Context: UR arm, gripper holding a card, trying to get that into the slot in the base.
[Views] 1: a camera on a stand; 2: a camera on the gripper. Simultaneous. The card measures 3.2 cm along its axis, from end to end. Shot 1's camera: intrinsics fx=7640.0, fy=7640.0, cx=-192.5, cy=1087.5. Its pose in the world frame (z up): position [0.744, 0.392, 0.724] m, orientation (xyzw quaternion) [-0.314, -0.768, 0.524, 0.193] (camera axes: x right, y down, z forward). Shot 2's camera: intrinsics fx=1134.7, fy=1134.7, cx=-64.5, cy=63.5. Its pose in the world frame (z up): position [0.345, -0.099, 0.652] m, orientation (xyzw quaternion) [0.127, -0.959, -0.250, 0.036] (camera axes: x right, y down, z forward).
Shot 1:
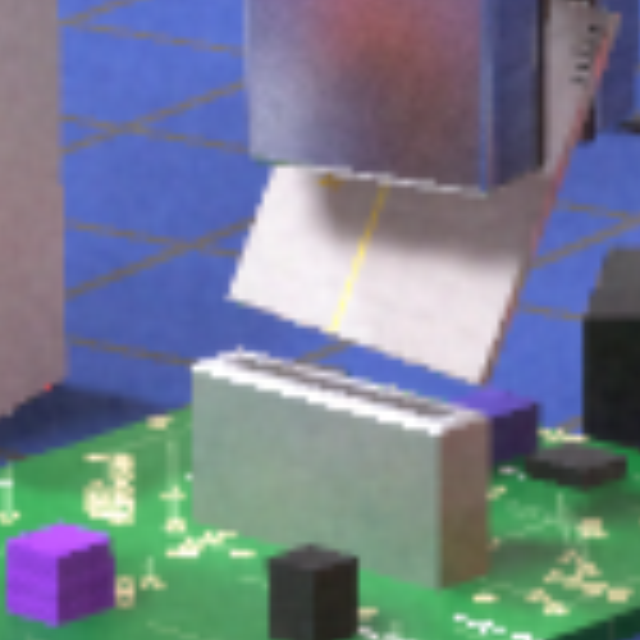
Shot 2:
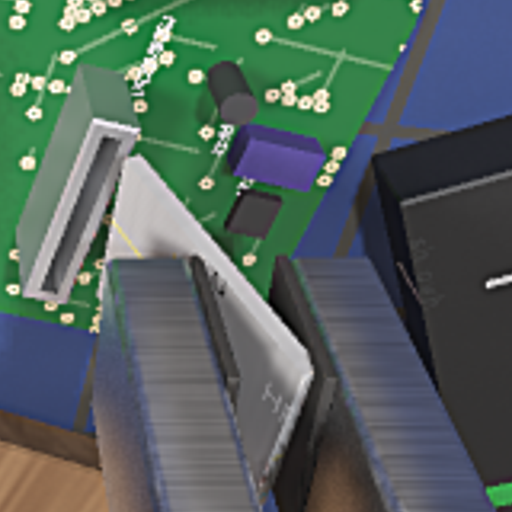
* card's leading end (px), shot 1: (356, 343)
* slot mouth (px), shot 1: (337, 387)
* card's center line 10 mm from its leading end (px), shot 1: (397, 228)
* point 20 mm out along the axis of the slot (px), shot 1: (336, 150)
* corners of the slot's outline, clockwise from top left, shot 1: (220, 362), (240, 355), (458, 412), (437, 419)
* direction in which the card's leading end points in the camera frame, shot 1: [-0.33, 0.94, 0.10]
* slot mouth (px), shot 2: (79, 218)
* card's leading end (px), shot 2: (116, 227)
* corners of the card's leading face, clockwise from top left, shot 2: (123, 158), (139, 153), (110, 289), (96, 294)
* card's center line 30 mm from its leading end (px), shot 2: (271, 429)
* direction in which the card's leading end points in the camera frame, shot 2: [-0.42, -0.59, 0.69]
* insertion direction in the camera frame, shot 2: [-0.01, -0.49, 0.87]
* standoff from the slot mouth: 2.5 mm
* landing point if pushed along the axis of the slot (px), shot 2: (113, 214)
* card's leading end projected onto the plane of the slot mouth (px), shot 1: (356, 373)
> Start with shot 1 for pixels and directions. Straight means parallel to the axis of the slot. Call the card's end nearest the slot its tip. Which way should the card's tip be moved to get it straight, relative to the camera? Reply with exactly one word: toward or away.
away
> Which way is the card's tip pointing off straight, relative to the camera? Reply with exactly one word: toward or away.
toward
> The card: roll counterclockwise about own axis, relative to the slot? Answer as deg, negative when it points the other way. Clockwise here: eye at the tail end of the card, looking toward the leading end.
15
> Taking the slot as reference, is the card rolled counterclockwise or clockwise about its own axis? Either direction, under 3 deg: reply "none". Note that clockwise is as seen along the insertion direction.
counterclockwise
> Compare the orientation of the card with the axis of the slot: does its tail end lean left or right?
right
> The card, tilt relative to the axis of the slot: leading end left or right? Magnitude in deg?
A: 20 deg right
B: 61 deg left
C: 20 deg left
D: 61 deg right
C
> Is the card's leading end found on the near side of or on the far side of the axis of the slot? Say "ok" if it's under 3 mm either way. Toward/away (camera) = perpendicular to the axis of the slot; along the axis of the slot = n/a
far side
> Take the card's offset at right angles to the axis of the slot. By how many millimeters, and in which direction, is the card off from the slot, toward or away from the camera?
3.9 mm away from the camera
